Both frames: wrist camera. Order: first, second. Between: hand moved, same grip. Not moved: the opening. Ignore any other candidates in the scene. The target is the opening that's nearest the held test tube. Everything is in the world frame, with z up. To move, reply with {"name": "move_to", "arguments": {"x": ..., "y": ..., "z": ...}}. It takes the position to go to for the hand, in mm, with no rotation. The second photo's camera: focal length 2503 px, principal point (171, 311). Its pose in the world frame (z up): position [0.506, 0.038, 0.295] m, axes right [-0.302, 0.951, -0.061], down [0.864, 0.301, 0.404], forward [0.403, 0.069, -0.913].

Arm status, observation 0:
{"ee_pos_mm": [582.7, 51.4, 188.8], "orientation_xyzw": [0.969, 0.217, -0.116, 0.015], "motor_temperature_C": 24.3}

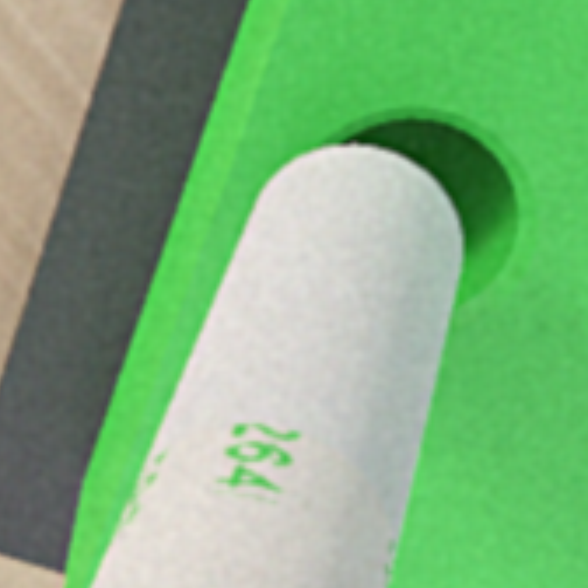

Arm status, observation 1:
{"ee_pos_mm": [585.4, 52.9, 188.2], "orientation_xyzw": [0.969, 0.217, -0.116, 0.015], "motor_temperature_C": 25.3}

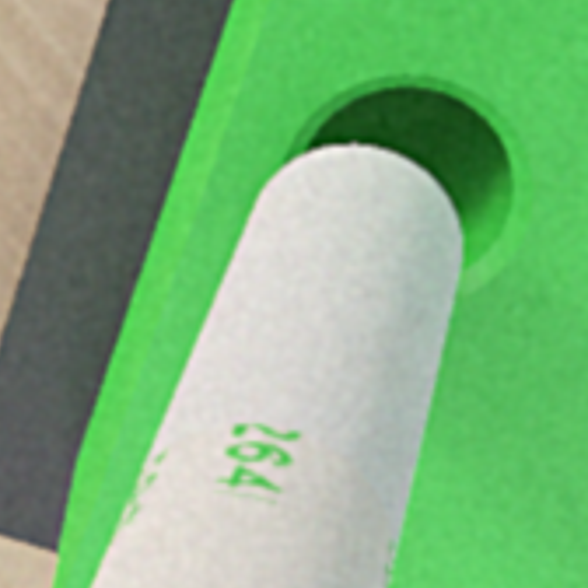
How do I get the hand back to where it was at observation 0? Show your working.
Now at [585.4, 52.9, 188.2]
Move by [-2.7, -1.5, 0.6]
x: 585.4 - 2.7 = 582.7
y: 52.9 - 1.5 = 51.4
z: 188.2 + 0.6 = 188.8
=> {"name": "move_to", "arguments": {"x": 582.7, "y": 51.4, "z": 188.8}}

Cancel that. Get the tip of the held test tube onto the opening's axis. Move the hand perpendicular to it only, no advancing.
{"name": "move_to", "arguments": {"x": 583.5, "y": 56.7, "z": 188.2}}

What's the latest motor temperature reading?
25.3 C

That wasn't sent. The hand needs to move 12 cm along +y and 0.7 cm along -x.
{"name": "move_to", "arguments": {"x": 578.4, "y": 172.9, "z": 188.2}}
